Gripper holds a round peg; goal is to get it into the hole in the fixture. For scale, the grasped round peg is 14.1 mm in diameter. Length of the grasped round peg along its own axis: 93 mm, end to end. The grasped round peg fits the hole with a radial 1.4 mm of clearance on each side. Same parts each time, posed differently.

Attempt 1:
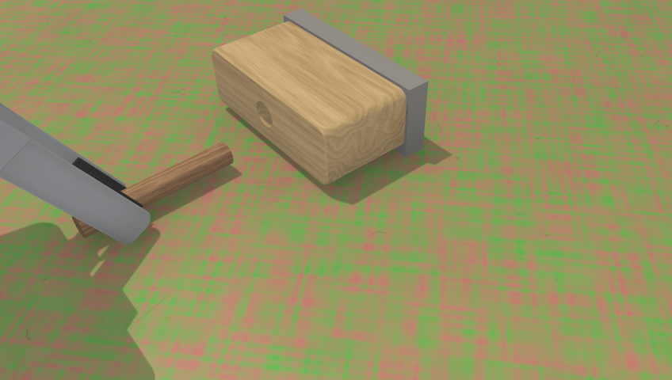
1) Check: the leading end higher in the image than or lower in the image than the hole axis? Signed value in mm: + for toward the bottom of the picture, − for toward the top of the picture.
11.6
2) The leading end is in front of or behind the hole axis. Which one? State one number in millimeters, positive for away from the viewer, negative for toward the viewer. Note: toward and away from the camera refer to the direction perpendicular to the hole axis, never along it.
8.2
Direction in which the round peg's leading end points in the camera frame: [0.75, -0.44, 0.48]

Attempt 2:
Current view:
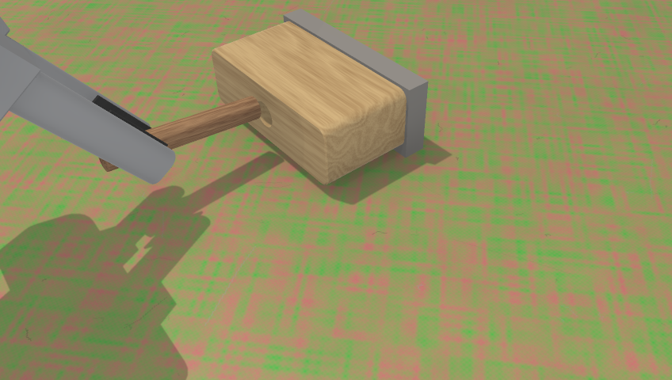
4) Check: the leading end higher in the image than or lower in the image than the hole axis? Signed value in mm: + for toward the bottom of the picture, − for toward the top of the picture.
-6.1
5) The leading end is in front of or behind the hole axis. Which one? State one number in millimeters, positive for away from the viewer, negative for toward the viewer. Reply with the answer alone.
-4.7
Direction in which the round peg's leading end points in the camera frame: [0.75, -0.35, 0.55]

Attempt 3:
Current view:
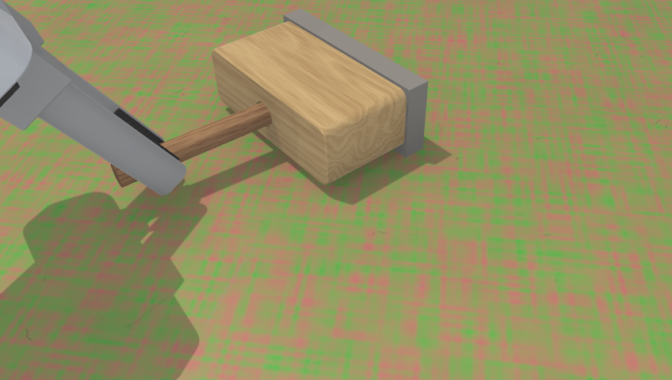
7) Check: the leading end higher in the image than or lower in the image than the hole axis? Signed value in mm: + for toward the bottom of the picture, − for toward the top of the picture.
-0.1
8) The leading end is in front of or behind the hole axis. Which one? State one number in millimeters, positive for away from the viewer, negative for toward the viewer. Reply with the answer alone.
-4.0
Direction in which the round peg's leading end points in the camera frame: [0.82, -0.41, 0.40]

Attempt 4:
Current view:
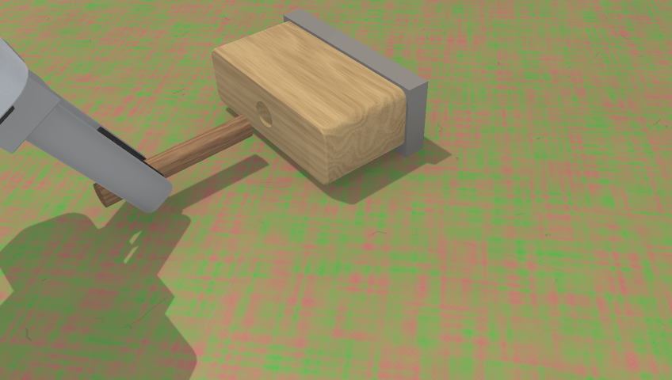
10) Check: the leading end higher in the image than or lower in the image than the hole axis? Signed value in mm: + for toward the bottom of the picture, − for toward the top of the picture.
1.9
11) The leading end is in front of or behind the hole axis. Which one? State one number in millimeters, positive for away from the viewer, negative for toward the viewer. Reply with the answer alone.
1.5
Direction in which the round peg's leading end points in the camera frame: [0.76, -0.44, 0.47]

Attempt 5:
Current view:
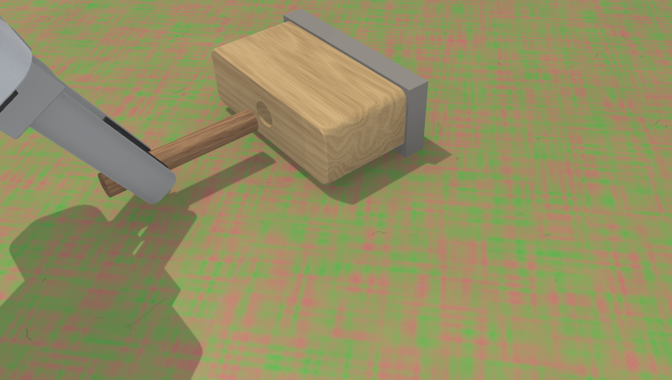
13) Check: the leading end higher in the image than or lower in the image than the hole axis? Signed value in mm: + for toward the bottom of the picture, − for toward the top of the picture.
0.0
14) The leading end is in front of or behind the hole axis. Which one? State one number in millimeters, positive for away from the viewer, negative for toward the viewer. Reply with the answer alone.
0.0
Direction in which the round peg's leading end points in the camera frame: [0.78, -0.42, 0.46]
